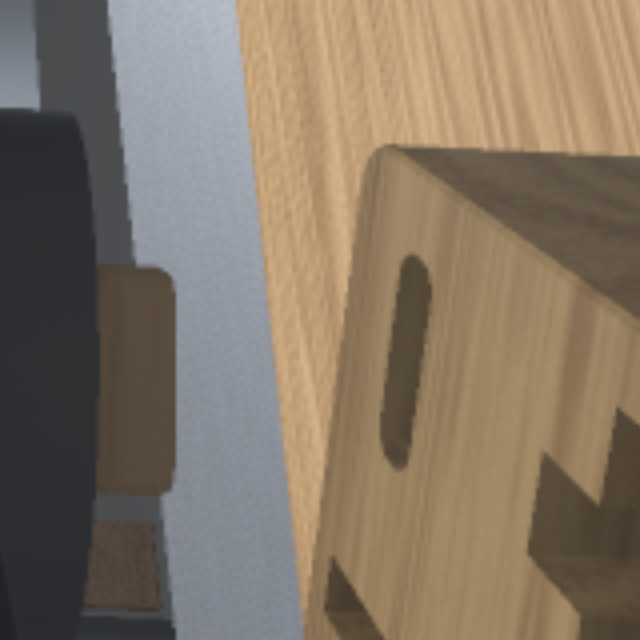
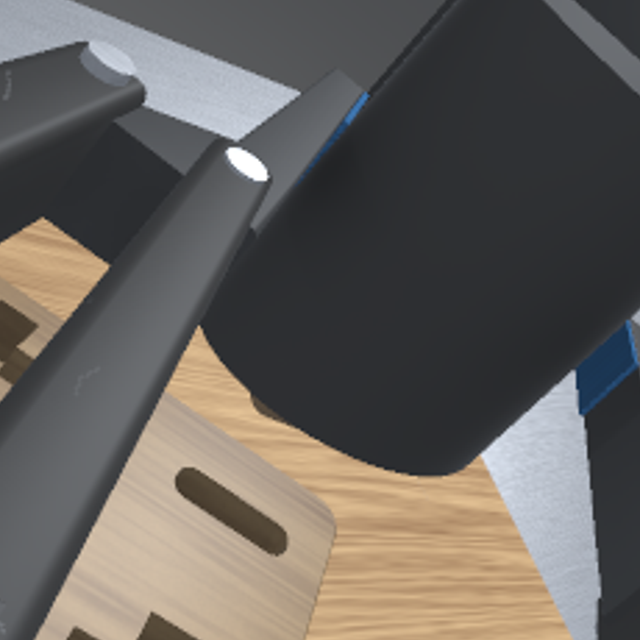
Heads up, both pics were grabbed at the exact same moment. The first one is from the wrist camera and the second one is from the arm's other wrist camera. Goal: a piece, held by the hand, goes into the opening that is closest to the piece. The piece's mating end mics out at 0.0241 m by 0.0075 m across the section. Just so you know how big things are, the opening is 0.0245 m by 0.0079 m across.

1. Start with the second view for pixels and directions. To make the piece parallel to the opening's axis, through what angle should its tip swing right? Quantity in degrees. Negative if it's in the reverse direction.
1
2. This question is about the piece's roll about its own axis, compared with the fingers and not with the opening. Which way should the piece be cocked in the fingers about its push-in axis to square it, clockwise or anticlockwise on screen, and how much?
clockwise, 21°
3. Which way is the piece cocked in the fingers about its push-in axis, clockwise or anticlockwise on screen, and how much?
anticlockwise, 21°
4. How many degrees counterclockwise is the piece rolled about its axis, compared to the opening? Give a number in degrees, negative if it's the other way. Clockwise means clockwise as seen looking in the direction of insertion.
21
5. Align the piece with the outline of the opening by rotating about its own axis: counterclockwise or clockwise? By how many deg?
21° clockwise
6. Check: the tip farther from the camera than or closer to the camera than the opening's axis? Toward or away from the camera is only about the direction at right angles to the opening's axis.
closer
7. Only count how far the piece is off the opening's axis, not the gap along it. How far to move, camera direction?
2.3 mm away from the camera.
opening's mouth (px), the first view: (404, 362)
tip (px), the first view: (166, 379)
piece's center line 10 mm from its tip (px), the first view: (75, 375)
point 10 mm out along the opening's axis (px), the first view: (314, 358)
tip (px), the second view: (308, 418)
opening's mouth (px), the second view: (233, 511)
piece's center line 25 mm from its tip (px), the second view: (400, 324)
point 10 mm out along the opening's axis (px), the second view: (265, 478)
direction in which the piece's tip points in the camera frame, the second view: [-0.68, 0.67, 0.30]
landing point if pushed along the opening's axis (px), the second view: (219, 510)
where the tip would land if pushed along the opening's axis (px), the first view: (408, 390)
